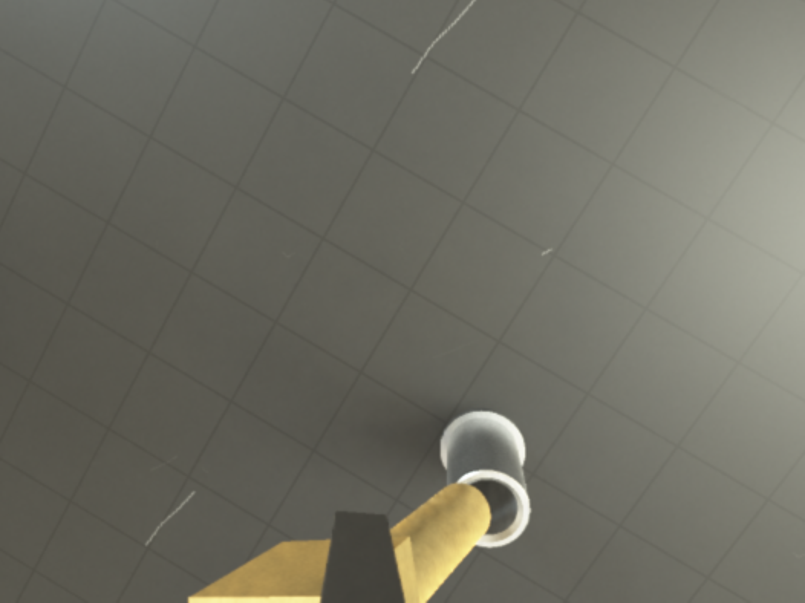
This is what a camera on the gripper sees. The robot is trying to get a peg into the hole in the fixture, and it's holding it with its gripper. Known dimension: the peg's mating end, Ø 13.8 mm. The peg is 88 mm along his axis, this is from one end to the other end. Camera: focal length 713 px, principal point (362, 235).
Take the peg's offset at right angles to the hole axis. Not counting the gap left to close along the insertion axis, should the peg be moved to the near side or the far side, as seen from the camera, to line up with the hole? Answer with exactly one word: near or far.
far
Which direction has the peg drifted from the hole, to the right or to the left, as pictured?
It has drifted to the left.
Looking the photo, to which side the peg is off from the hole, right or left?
Left
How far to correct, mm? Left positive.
-6.3 mm
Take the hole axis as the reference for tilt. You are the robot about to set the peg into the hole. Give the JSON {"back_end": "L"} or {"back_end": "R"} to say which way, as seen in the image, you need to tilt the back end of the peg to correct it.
{"back_end": "R"}
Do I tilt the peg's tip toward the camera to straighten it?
Yes.
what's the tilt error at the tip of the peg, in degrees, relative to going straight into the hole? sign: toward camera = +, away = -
-15°
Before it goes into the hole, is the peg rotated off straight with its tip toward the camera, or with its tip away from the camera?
It's rotated with its tip away from the camera.
